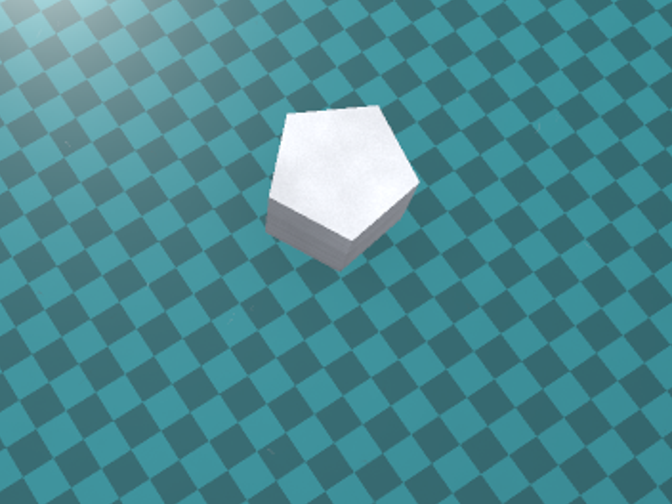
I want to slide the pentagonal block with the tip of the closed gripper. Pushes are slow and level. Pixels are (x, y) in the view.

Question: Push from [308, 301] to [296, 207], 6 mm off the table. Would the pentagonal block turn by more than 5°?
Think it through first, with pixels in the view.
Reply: In the view, it goes mostly up.
The center of mass is at [335, 186]. Projected to the push's height, it's at [331, 199].
The push's line passes left of the center of mass.
Pushing up, left of the center of mass, turns it clockwise.
Answer: Yes
